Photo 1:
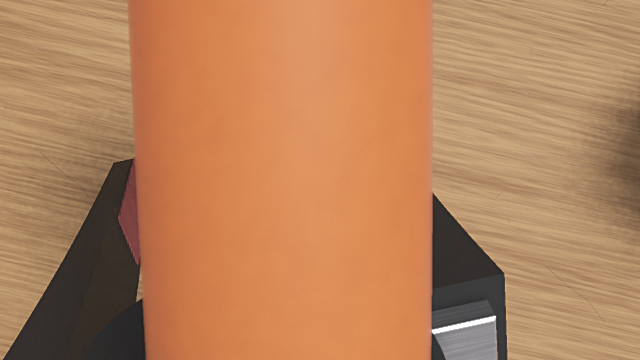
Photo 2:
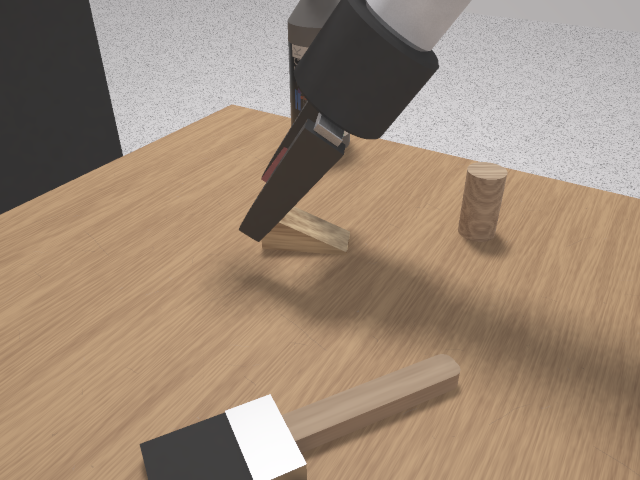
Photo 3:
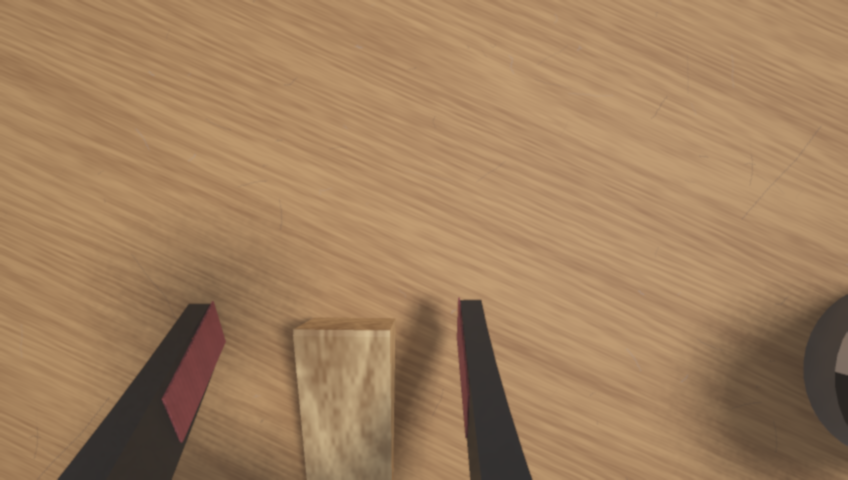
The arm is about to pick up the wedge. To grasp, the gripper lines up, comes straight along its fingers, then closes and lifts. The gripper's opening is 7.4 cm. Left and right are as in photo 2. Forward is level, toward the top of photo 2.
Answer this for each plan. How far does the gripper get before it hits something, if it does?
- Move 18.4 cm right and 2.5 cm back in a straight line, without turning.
About 12.9 cm
